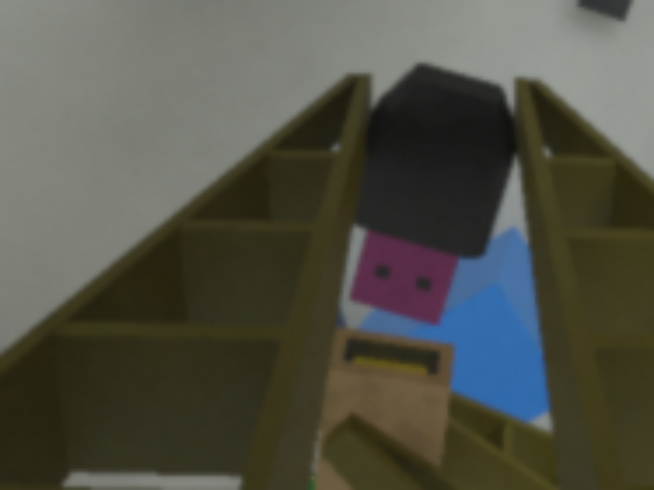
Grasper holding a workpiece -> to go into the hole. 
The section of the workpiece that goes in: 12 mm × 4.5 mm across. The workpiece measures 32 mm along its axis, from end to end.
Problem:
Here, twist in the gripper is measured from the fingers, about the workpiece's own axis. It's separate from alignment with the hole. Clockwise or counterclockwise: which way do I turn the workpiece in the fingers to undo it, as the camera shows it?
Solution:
counterclockwise
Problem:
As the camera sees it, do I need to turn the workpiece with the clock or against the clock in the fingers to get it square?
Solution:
against
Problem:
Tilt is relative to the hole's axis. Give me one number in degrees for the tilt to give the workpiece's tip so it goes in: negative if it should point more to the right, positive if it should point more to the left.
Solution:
-8°
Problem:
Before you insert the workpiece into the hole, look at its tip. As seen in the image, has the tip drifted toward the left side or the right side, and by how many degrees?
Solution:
The left side, 8 degrees
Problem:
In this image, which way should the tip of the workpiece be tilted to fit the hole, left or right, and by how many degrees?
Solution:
Right, 8 degrees
